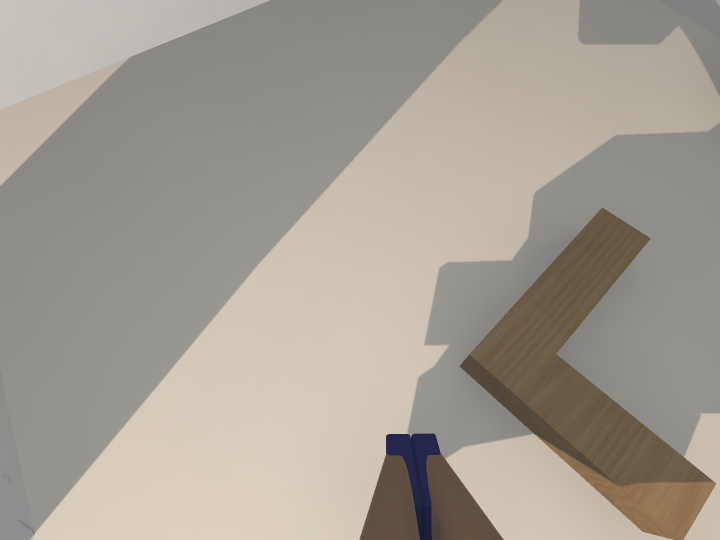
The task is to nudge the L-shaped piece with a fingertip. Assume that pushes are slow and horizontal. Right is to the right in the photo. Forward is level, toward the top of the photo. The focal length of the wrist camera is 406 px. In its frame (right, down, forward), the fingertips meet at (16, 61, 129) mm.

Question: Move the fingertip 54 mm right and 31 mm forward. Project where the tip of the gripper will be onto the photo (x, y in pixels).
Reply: (561, 362)

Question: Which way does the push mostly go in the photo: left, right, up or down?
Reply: right

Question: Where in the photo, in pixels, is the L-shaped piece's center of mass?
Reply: (570, 352)

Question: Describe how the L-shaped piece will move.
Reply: It slides along with almost no turn.

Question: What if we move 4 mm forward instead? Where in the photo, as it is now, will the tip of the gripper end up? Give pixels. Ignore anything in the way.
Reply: (410, 445)

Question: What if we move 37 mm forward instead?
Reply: (405, 347)
